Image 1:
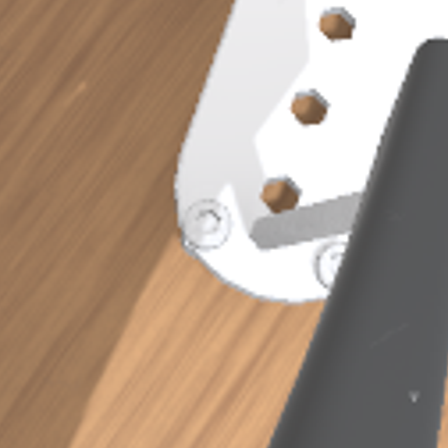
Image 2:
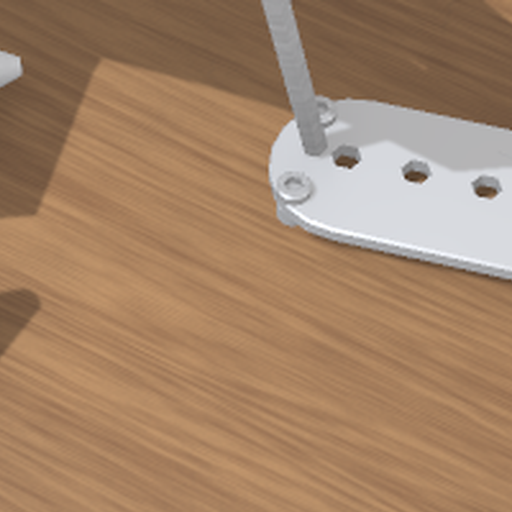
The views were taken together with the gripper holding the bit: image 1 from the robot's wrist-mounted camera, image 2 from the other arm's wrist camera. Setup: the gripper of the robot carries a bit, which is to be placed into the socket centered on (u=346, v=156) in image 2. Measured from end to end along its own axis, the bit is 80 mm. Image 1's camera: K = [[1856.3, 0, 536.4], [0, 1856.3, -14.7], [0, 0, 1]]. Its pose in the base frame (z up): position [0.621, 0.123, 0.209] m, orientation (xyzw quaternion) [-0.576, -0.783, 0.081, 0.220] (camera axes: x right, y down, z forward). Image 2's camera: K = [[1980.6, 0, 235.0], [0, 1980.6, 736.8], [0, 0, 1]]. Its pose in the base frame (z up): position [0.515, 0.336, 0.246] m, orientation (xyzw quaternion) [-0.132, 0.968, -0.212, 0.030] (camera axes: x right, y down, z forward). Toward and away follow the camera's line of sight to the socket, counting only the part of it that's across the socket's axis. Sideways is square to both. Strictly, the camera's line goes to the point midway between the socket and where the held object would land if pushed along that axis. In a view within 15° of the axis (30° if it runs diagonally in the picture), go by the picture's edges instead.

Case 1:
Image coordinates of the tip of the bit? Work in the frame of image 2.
(315, 146)
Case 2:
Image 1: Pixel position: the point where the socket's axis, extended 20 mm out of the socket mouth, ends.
(305, 140)
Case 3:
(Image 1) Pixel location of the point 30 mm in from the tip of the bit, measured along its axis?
(352, 212)
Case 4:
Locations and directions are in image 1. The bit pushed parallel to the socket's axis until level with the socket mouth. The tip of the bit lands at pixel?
(265, 235)
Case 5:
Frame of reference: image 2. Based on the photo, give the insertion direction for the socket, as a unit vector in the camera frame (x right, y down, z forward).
[0.00, 0.42, 0.91]
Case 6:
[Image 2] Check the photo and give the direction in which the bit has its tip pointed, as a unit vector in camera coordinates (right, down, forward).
[0.18, 0.25, 0.95]
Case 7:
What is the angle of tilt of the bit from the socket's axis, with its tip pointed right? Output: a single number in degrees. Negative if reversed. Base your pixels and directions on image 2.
10
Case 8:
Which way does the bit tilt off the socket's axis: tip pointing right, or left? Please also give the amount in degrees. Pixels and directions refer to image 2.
right, 10°
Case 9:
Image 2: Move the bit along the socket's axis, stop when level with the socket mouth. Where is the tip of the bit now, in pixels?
(315, 148)
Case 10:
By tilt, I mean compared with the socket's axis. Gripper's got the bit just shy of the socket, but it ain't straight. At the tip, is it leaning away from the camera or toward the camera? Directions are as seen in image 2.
Away
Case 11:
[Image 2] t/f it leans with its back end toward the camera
true
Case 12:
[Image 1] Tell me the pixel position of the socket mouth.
(281, 194)
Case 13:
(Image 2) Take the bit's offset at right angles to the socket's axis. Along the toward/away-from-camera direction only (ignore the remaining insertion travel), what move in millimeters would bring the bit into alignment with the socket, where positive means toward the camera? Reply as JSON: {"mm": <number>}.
{"mm": 1.2}
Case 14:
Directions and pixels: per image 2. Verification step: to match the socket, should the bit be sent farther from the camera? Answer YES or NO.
NO
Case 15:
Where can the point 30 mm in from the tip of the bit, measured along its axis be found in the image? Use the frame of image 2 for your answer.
(284, 31)
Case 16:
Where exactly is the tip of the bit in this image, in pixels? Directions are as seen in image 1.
(266, 233)
